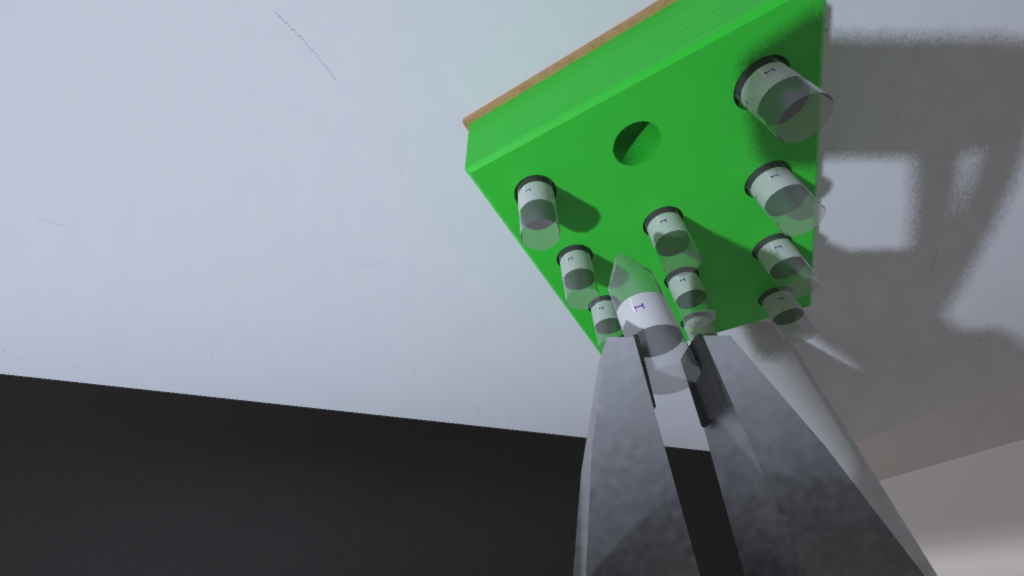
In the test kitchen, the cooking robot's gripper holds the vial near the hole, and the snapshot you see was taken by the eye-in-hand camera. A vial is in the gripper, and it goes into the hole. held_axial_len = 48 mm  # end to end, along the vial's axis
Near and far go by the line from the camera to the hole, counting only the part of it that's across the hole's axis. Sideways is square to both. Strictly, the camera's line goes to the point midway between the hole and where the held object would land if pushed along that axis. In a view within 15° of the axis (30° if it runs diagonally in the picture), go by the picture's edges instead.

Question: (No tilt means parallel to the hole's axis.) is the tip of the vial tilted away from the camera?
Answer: yes
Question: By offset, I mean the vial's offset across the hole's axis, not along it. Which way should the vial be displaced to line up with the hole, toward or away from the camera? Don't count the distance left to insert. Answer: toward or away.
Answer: toward
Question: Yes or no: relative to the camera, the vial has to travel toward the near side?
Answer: Yes
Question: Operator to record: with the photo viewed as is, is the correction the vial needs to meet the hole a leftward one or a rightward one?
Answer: Rightward
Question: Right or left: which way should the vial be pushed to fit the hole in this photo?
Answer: It should be pushed to the right.
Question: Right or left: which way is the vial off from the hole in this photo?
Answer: It's off to the left.
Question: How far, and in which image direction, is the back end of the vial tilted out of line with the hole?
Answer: 3° to the right
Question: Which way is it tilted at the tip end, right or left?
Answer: left
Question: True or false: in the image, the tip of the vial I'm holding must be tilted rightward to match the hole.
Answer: True
